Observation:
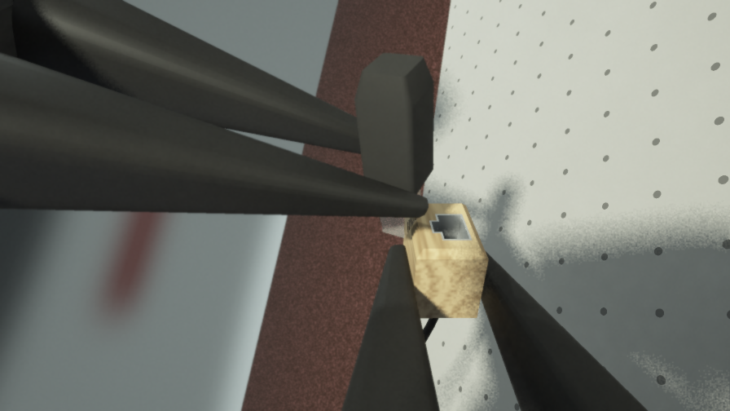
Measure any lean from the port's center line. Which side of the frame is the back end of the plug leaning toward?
Left
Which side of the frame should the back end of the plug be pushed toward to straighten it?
Right
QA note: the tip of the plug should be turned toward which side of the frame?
Left
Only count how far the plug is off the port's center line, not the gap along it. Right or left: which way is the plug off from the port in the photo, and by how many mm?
Left, 14 mm
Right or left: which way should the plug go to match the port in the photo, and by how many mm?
Right, 14 mm
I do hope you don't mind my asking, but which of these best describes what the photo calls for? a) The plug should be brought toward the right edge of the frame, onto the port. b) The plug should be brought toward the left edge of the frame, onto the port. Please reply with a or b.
a
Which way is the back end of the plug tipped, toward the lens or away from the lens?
Toward the lens
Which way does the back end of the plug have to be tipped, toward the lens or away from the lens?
Away from the lens
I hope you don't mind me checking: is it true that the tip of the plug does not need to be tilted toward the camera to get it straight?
No
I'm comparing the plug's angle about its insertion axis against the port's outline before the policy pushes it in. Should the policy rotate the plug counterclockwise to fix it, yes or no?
Yes.
